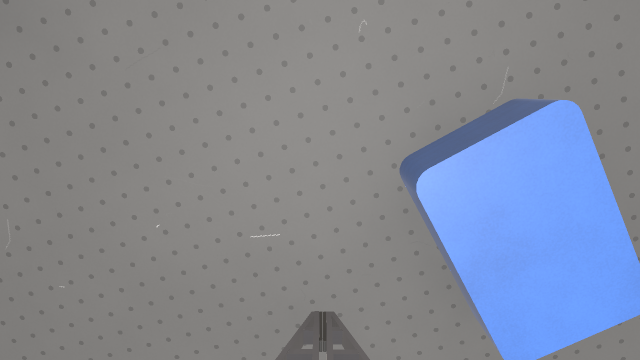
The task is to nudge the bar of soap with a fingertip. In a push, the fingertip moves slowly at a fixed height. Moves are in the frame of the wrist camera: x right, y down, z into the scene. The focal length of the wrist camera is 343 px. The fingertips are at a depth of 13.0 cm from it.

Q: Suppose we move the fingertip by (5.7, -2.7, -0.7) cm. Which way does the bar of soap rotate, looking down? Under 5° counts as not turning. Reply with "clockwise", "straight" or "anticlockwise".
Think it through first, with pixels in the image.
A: The push goes from (322, 316) to (481, 250).
In the image, it goes mostly right.
The center of mass is at (517, 231).
The push's line passes through the center of mass.
Pushing right, through the center of mass, slides it with almost no turn.
Answer: straight
